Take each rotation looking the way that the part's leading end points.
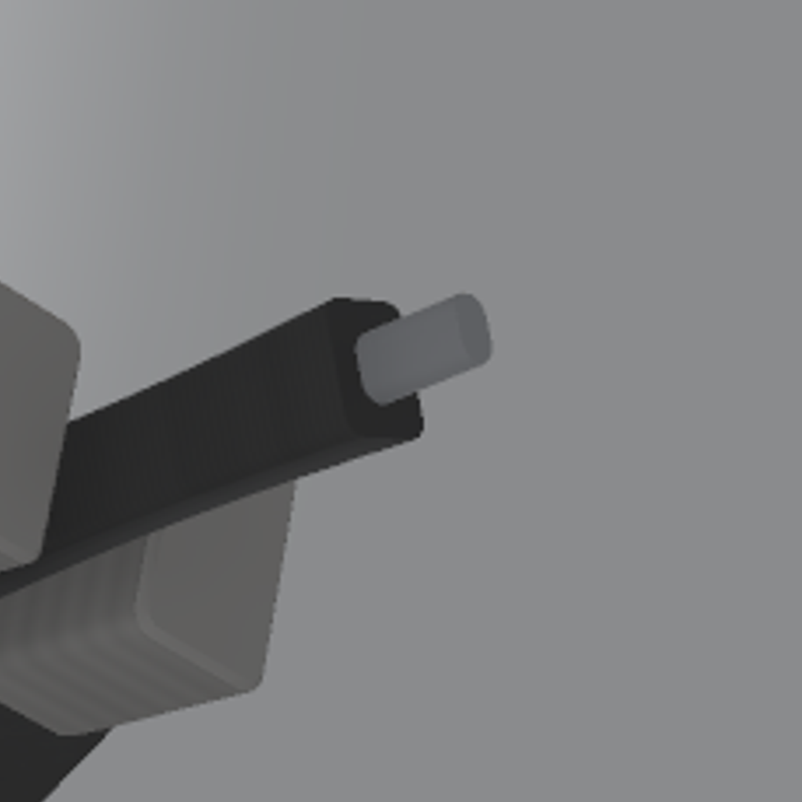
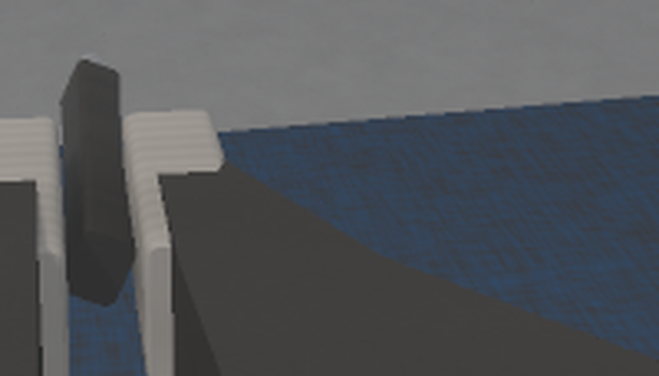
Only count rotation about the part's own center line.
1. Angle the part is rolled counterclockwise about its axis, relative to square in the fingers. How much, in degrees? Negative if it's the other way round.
-24

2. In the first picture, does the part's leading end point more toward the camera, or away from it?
toward

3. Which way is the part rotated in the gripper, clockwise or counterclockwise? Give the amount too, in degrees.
clockwise, 24 degrees
